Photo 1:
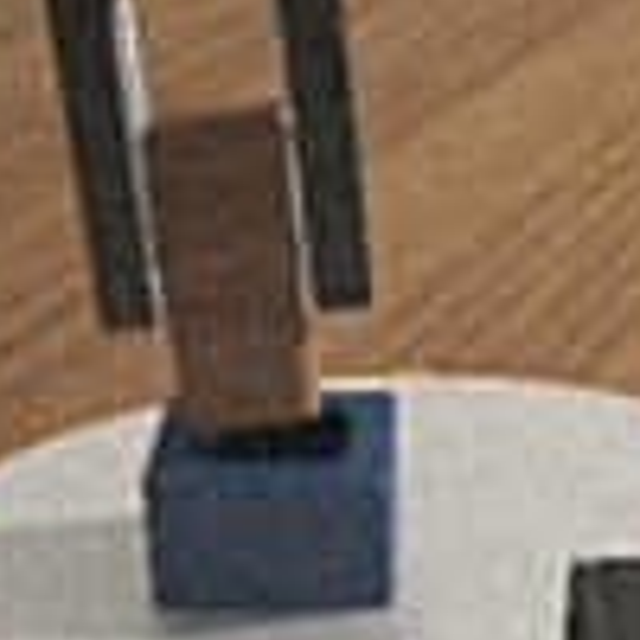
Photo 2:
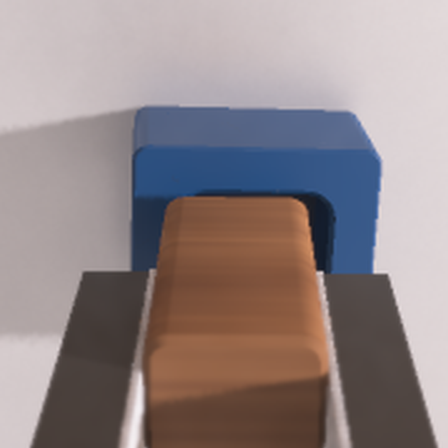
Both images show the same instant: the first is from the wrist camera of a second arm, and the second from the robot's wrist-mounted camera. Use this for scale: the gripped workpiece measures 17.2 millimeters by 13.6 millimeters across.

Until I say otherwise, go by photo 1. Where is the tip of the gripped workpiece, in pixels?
(253, 405)
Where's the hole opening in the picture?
(273, 434)
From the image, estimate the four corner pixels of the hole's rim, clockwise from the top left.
(207, 409), (350, 408), (343, 460), (193, 461)
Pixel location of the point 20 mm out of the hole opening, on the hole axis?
(265, 288)
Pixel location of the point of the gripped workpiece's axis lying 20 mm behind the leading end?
(233, 259)
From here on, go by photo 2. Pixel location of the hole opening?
(254, 251)
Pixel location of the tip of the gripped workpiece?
(236, 247)
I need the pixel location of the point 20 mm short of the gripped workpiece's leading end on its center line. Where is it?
(235, 319)
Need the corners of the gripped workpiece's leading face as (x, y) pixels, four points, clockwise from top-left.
(171, 200), (301, 201), (298, 292), (172, 291)
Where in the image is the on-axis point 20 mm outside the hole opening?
(268, 321)
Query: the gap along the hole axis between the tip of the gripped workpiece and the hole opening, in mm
3.2
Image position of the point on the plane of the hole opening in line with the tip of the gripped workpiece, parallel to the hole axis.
(234, 237)
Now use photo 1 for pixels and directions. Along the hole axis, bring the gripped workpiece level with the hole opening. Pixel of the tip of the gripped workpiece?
(255, 428)
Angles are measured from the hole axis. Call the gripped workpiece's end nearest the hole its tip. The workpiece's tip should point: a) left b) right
a
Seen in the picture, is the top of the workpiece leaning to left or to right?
left
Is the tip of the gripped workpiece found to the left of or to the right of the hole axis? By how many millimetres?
2.3 mm left
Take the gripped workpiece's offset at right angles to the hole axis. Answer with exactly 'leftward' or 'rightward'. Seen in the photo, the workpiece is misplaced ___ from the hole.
leftward
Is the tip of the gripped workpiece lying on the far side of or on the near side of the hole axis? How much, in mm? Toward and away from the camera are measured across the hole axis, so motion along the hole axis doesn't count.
2.1 mm to the far side
